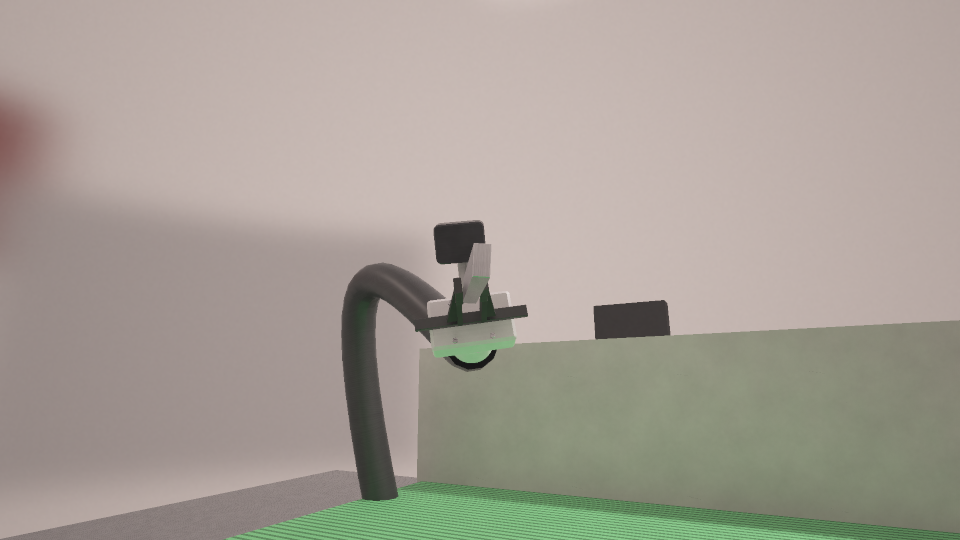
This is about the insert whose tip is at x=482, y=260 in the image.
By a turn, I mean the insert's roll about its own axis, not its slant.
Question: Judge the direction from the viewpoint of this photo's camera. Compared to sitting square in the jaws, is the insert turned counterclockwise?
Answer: No
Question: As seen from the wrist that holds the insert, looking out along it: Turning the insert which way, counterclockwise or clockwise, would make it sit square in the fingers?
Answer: Clockwise
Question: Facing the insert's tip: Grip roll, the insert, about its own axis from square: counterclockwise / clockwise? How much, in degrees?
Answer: 11 deg clockwise
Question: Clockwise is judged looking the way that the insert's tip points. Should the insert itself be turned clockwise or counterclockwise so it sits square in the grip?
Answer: Clockwise
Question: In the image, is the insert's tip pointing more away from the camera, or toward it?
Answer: Toward
